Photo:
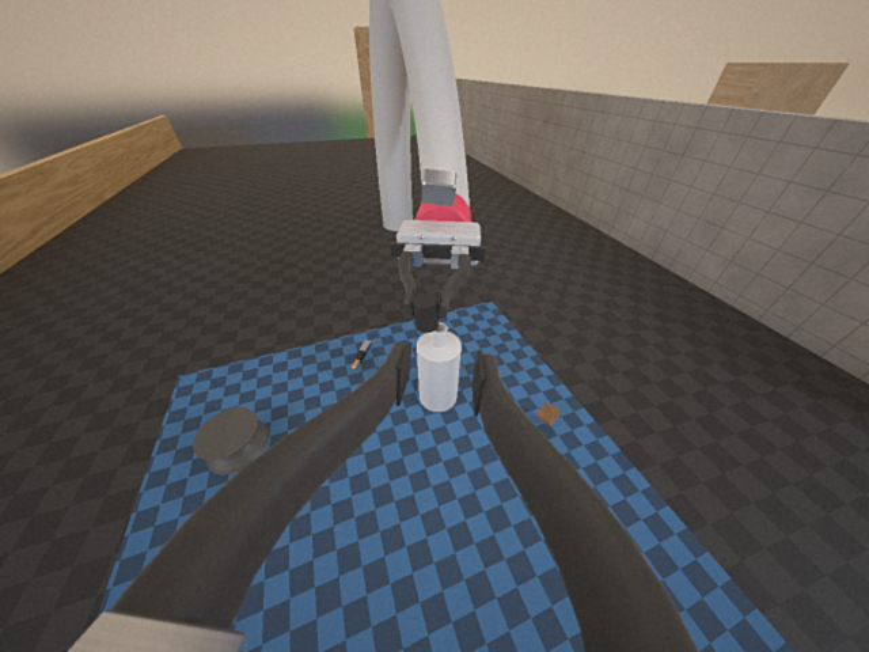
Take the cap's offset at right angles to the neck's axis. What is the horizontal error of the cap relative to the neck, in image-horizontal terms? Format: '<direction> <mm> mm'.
left 10.3 mm
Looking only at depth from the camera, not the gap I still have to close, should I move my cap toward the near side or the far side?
Toward the far side.
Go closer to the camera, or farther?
Farther.
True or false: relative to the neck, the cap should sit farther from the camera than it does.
True
